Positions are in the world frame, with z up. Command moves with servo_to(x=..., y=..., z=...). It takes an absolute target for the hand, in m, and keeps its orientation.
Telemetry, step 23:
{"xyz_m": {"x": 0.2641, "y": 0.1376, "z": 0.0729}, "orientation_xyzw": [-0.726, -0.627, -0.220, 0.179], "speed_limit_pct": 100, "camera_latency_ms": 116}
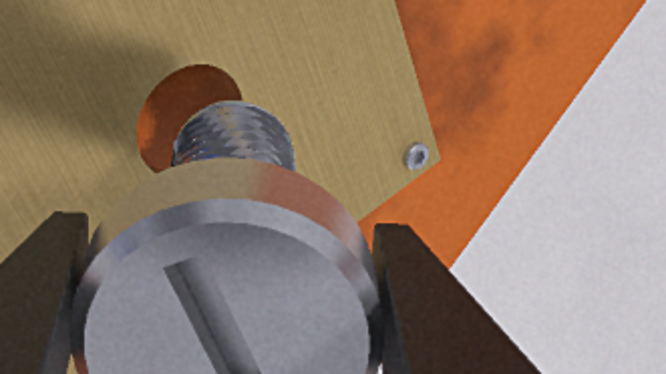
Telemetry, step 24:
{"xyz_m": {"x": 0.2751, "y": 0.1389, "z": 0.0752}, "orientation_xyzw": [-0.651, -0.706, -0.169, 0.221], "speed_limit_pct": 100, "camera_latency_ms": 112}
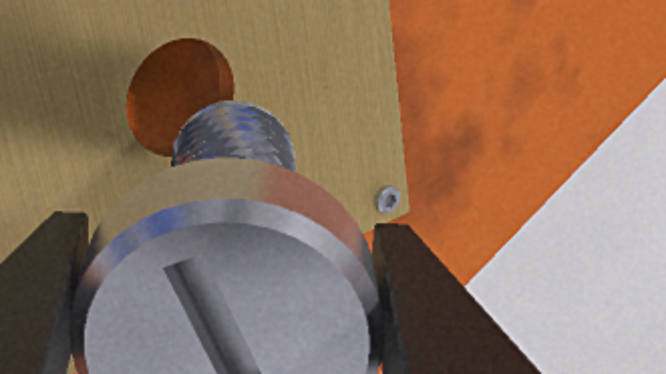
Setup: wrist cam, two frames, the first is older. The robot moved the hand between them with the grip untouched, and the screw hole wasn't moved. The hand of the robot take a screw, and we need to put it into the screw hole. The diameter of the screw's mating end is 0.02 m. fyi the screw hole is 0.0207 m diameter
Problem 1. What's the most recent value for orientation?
[-0.651, -0.706, -0.169, 0.221]
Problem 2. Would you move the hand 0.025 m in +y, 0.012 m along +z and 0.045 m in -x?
servo_to(x=0.2301, y=0.1639, z=0.0872)
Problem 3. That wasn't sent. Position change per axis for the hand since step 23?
{"x": 0.0110, "y": 0.0013, "z": 0.0023}
